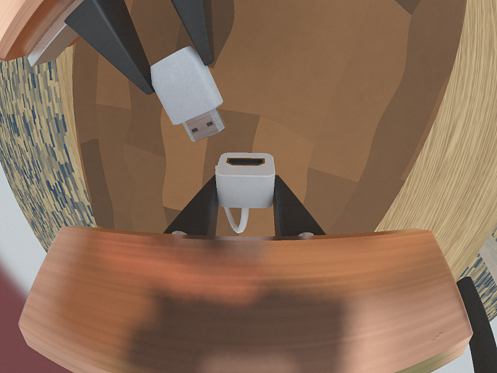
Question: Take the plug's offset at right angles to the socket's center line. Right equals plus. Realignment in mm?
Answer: 14.5 mm
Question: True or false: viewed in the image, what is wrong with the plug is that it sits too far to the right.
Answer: False
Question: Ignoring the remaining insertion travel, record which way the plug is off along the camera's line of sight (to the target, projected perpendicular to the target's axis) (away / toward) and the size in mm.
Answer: Toward, 7.6 mm
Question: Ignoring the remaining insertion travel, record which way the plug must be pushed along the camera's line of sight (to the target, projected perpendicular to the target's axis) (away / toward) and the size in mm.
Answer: Away, 7.6 mm
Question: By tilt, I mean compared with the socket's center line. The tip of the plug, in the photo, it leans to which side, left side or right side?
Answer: right
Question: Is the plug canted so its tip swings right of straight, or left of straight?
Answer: Right
